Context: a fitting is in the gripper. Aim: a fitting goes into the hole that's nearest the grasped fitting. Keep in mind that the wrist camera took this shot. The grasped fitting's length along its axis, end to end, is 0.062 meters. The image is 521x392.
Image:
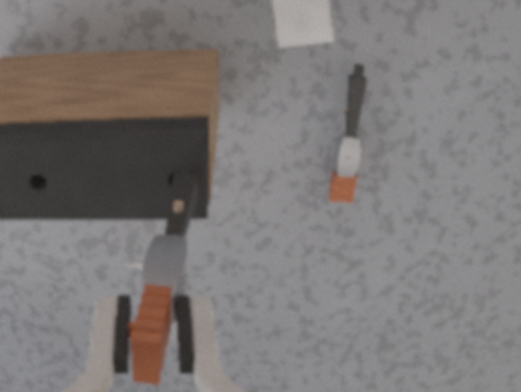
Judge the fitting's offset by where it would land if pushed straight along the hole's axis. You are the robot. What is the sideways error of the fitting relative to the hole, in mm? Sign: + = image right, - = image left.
+2.5 mm
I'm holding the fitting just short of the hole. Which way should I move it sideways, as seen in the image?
Left.
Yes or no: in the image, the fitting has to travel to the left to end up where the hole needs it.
Yes
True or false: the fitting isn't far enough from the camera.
True
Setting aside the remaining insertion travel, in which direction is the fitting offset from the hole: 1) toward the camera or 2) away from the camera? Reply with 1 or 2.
1
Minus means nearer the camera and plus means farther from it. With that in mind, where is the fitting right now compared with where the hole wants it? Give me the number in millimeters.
-1.5 mm
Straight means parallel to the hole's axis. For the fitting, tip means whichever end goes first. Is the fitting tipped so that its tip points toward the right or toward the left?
Its tip points toward the right.
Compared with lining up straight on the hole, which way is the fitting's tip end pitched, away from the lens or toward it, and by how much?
Toward the lens, 3.2°
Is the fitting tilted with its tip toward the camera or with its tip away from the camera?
It's tilted 3.2° with its tip toward the camera.
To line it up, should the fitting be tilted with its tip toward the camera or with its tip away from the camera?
Tilt it 3.2° with its tip away from the camera.
